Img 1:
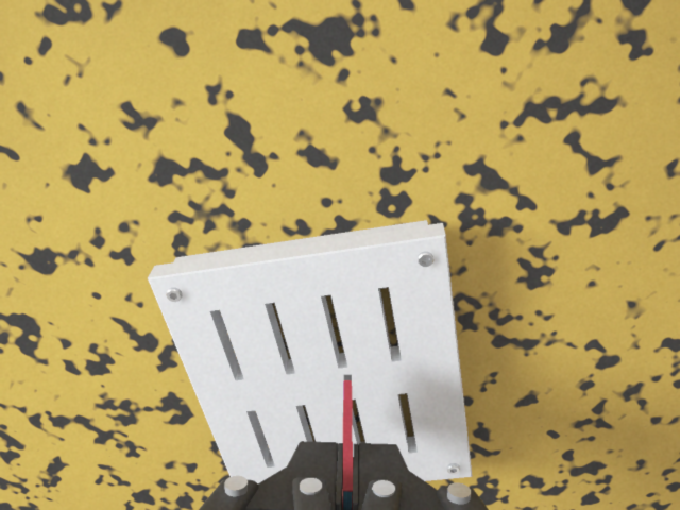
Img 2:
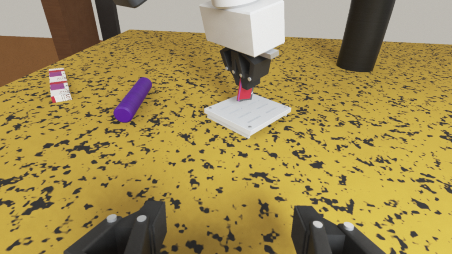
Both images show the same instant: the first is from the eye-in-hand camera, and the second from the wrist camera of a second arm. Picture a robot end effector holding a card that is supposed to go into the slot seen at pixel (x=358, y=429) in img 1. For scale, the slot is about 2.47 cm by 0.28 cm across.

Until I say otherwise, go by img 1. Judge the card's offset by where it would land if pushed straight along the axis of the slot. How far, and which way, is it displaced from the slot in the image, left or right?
3 mm left
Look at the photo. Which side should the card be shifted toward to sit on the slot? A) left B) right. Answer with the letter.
B
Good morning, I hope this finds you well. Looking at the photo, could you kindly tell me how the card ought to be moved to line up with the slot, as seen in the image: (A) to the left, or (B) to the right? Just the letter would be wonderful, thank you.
B
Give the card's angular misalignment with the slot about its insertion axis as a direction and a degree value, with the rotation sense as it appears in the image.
clockwise 11 deg
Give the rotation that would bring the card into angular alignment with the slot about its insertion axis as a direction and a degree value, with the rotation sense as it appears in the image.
anticlockwise 11 deg
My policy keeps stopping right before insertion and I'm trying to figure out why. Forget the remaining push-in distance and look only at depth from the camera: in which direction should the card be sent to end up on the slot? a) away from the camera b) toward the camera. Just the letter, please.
a
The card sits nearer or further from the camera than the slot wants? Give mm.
Nearer, 20 mm.
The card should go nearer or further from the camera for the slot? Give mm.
Further, 20 mm.
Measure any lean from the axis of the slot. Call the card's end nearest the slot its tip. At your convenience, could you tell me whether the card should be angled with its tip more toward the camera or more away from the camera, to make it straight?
Away
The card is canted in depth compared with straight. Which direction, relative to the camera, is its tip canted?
Toward the camera
